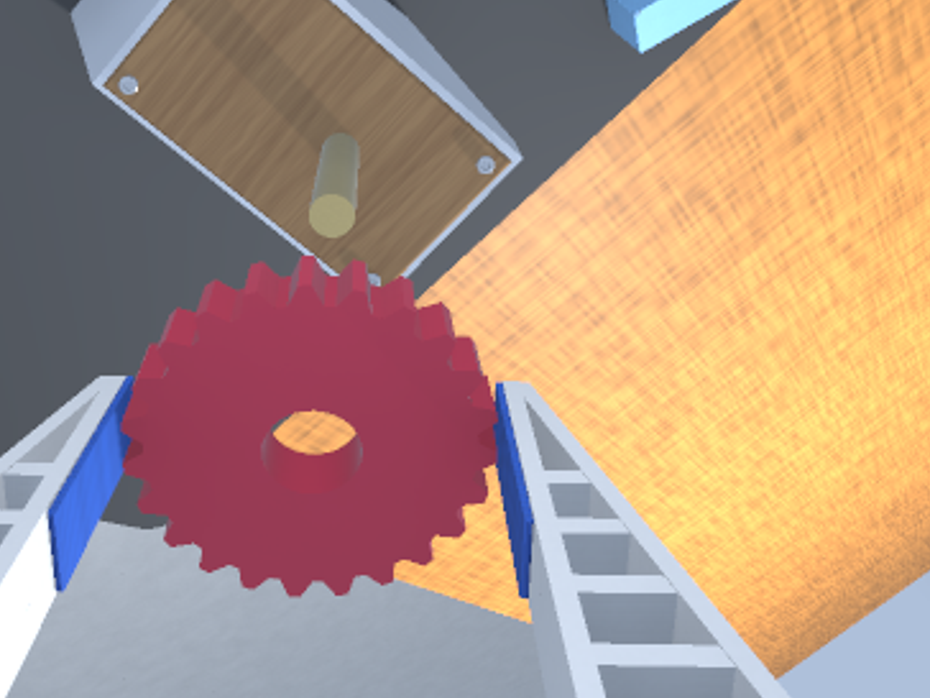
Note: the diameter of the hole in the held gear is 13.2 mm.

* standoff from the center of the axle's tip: 84.9 mm
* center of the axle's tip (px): (331, 216)
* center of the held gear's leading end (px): (314, 415)
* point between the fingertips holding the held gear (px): (314, 411)
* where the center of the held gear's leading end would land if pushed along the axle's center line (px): (339, 203)
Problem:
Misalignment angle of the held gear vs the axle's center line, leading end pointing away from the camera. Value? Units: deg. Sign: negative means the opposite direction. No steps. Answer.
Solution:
-3
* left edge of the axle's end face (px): (308, 213)
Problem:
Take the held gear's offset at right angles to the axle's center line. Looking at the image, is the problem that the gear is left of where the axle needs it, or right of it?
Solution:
It's right of it.
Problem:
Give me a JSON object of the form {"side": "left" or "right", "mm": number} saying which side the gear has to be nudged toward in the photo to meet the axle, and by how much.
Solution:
{"side": "left", "mm": 1.3}
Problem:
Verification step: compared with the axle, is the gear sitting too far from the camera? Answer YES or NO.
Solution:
NO
